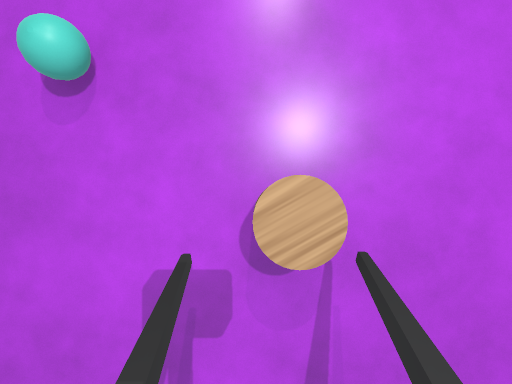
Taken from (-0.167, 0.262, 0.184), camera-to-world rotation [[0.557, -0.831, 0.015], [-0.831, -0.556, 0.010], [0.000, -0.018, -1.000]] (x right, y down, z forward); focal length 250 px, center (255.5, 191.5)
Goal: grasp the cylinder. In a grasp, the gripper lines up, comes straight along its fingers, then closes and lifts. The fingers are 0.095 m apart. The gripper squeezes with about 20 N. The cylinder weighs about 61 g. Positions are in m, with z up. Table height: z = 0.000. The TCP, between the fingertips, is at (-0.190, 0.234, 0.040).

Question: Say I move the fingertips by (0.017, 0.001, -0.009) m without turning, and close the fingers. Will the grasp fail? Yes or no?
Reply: No

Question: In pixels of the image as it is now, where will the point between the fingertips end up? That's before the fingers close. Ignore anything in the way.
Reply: (287, 228)

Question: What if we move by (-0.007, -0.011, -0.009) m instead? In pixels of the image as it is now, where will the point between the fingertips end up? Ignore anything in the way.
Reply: (281, 272)

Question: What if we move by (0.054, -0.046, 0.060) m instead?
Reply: (490, 242)
